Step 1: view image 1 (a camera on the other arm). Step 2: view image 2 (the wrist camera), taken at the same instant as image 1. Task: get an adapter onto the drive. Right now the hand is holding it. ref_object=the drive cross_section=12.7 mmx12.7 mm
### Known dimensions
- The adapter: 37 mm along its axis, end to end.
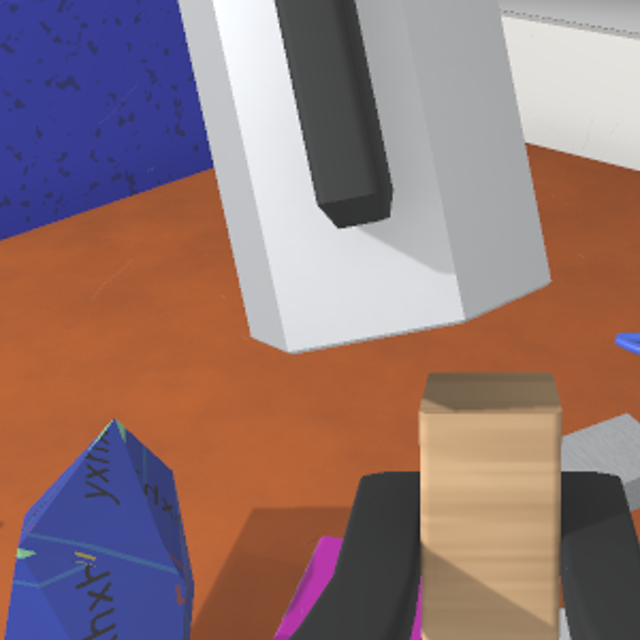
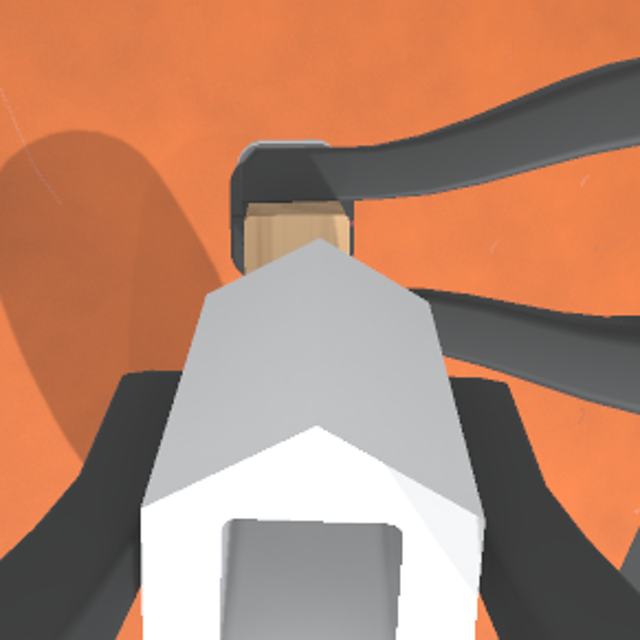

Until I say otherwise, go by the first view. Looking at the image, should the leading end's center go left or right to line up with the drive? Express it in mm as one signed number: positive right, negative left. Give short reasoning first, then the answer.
Leading end at (400, 312), drive at (490, 391)
Gap along the axis ≈ 8.1 mm
Pushed straight on, it lands at (401, 397)
Its miss has a component of 89.3 px left
Scale that way ≈ 10.63 px/mm
Offset = 89.3 / 10.63 = 8.4 mm
Answer: +8.4
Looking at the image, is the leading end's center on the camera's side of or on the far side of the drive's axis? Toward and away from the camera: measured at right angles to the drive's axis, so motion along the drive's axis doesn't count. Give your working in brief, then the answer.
Leading end at (400, 312), drive at (490, 391)
Gap along the axis ≈ 8.1 mm
Pushed straight on, it lands at (401, 397)
Its miss has a component of 4.5 px towards the camera
Scale that way ≈ 3.31 px/mm
Offset = 4.5 / 3.31 = 1.4 mm
Answer: camera's side
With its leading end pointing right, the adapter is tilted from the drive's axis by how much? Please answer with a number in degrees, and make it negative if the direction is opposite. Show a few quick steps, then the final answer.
Leading end at (400, 312)
10 mm back along its center line: (378, 205)
If it were straight, that would be at (398, 204)
The difference has a component of 20.8 px left
At about 11.07 px/mm, that's 20.8 / 11.07 = 1.9 mm
Its rear end leans asin(1.9 / 10) = 11° that way, so its leading end points right
Answer: +11
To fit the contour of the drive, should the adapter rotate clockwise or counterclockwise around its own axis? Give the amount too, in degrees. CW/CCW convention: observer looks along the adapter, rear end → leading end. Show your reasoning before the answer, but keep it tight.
Across its leading end, its midline runs from (261, 338) to (542, 286)
Matched to the drive, that would run from (259, 339) to (542, 285)
So it's rolled about 2° clockwise
Answer: 2 degrees counterclockwise
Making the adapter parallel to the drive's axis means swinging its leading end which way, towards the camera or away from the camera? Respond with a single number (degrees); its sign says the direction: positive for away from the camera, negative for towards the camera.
+4
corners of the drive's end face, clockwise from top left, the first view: (428, 372), (552, 372), (562, 413), (418, 413)
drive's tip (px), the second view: (297, 267)
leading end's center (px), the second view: (315, 355)
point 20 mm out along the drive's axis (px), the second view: (301, 309)
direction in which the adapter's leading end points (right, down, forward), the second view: [0.00, -0.25, 0.97]
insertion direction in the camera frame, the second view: [-0.05, -0.06, 1.00]
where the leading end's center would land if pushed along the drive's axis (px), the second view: (312, 335)
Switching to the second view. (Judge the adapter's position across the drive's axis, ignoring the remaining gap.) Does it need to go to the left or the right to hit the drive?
left
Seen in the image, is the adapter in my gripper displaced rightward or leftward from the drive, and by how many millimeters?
Rightward, 1.9 mm
